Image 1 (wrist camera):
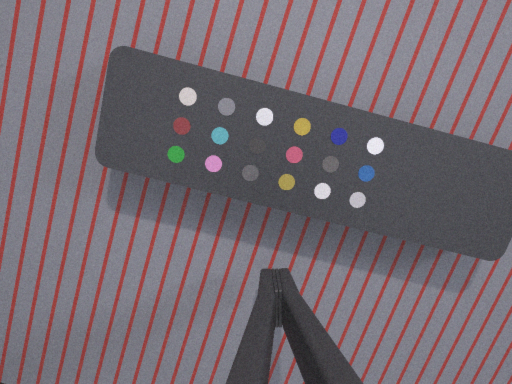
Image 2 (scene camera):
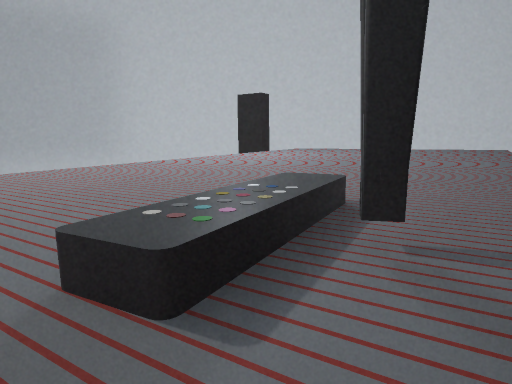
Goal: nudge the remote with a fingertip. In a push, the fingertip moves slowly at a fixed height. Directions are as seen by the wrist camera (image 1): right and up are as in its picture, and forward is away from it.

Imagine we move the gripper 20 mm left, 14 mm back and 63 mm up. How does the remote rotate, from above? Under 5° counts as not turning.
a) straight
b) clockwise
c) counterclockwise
b
